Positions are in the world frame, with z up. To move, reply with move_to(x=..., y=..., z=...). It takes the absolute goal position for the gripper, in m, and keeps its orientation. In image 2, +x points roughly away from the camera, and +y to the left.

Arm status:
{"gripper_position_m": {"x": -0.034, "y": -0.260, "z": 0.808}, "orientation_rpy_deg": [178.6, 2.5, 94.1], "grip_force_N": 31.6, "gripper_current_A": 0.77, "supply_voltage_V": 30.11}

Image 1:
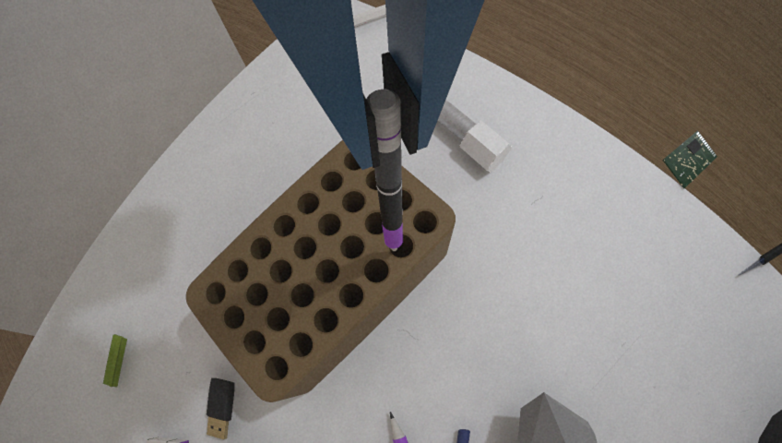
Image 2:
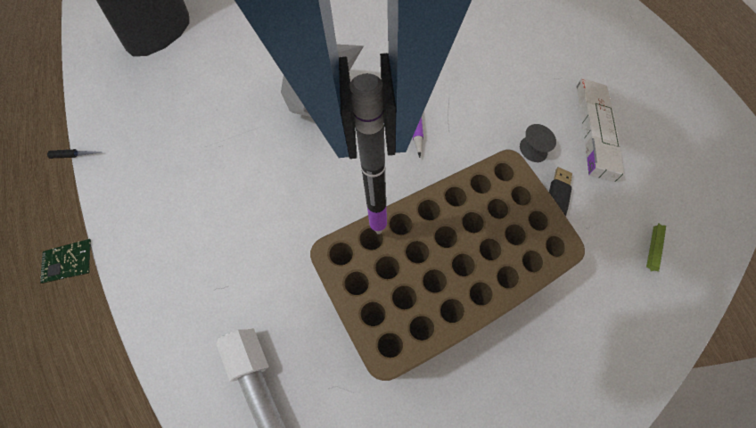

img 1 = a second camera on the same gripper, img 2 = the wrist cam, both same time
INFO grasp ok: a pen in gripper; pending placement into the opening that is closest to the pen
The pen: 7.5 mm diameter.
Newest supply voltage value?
30.11 V
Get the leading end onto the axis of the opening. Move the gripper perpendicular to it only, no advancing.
move_to(x=-0.036, y=-0.256, z=0.808)
